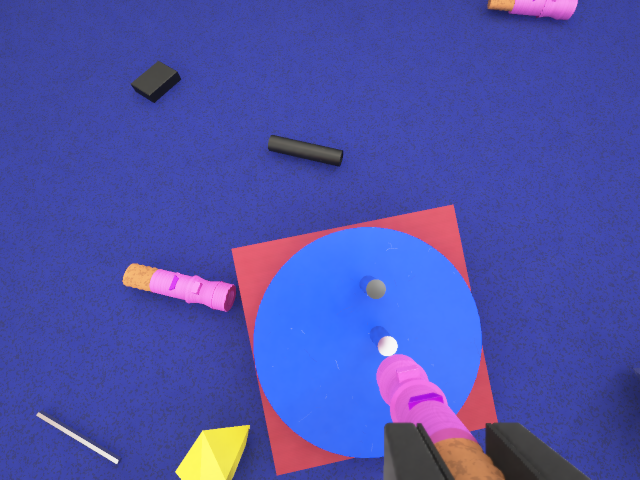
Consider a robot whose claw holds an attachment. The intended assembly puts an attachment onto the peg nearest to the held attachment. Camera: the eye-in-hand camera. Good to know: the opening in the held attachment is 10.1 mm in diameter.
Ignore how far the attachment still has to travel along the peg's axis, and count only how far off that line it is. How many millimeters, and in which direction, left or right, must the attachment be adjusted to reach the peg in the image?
2 mm, right
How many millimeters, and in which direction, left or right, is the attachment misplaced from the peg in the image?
2 mm, left
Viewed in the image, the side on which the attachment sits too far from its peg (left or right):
Left
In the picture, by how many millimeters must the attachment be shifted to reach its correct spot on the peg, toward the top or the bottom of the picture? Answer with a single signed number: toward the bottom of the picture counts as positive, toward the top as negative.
-4 mm
